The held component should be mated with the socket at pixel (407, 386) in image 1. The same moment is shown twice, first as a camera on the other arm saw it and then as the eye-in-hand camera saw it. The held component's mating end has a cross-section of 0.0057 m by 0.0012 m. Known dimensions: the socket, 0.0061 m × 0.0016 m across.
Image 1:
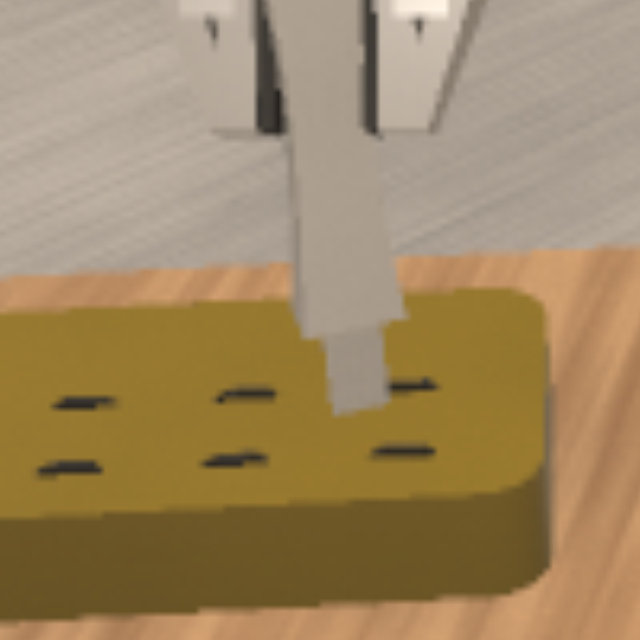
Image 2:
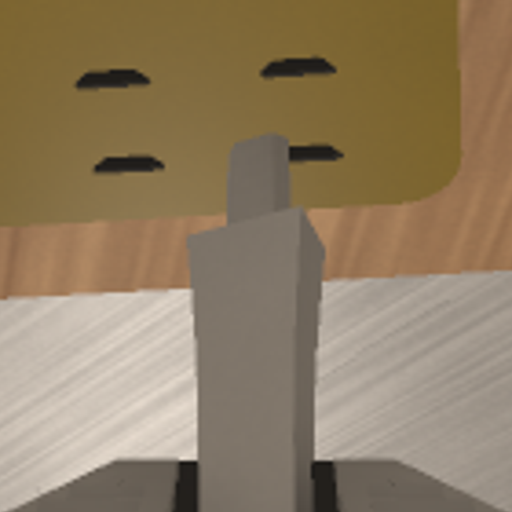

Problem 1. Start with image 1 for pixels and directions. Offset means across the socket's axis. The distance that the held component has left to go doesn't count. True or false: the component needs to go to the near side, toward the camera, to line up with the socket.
False

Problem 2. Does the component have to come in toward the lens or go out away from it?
out

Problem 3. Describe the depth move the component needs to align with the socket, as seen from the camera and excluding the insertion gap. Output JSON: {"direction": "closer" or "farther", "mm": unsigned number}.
{"direction": "farther", "mm": 5.7}

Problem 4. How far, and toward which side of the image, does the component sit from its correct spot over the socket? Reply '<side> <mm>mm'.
left 4.8mm

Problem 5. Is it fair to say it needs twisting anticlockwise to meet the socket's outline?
No

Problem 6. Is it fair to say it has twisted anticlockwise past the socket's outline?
Yes

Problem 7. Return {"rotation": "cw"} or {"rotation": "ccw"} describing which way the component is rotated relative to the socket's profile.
{"rotation": "ccw"}
